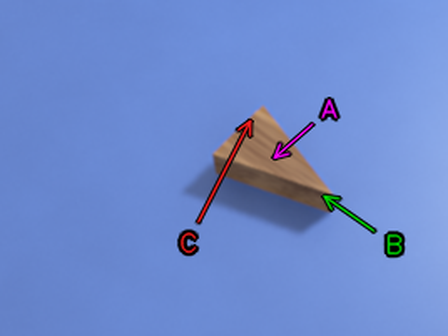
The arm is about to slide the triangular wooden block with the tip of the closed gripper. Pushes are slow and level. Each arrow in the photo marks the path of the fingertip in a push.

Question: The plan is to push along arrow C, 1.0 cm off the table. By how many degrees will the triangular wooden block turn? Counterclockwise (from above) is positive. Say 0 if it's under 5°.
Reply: -66
